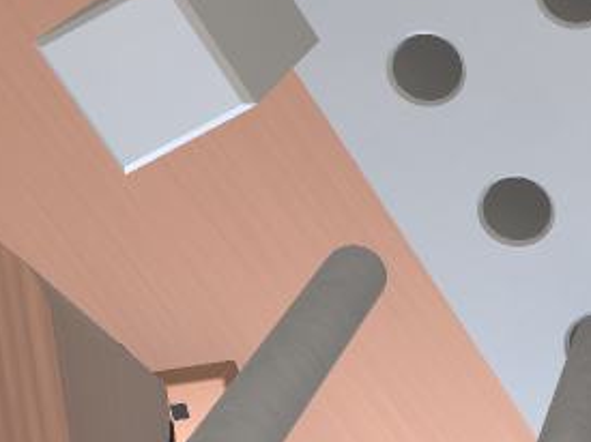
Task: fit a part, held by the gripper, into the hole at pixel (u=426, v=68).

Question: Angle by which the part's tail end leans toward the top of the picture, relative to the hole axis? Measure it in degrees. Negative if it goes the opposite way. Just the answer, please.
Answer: +2

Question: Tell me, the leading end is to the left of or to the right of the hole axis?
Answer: Left

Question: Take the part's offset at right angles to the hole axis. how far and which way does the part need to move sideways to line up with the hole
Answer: 3.9 mm right

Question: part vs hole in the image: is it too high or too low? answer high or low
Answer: low

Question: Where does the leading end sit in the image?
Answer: [355, 273]

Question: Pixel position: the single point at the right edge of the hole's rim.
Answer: [461, 68]

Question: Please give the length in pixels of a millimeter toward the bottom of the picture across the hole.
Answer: 11.4

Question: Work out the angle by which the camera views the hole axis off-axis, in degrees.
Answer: 21 degrees

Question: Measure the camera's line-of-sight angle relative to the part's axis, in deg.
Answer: 25 degrees

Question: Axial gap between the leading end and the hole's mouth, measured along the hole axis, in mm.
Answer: 12.4 mm

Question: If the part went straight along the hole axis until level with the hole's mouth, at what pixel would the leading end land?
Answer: [392, 217]

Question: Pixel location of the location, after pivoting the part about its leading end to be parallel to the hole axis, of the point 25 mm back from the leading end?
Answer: [261, 418]

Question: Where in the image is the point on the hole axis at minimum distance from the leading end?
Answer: [390, 115]
